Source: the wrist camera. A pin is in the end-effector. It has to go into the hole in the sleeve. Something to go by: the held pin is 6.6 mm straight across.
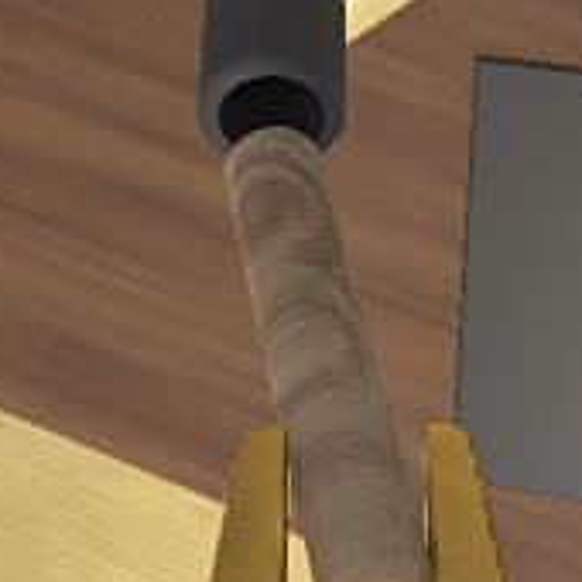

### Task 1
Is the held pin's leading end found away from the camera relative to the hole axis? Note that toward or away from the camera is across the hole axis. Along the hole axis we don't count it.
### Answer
Yes
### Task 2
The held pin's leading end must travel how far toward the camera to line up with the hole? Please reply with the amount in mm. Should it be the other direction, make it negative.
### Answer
3.2
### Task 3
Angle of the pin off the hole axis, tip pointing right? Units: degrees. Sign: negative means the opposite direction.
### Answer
-9.5
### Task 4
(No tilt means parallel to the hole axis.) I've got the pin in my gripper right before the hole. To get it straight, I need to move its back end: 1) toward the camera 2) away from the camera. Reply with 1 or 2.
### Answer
2
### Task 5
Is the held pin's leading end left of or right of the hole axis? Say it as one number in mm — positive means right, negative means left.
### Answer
0.0
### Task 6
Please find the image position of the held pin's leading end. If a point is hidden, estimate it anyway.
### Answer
[270, 158]
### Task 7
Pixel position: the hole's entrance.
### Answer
[271, 117]
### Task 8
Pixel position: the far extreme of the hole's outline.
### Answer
[270, 157]
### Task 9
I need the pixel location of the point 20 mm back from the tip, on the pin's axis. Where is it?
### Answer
[318, 352]
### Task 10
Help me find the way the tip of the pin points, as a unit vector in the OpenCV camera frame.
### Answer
[-0.18, -0.54, 0.82]
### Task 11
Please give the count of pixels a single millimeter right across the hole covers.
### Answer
14.6
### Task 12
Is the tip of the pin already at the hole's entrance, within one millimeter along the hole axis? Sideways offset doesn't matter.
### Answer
Yes
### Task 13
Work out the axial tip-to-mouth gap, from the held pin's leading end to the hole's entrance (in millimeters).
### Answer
0.6
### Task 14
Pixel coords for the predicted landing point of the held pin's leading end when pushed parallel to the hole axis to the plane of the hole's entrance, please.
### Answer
[270, 152]
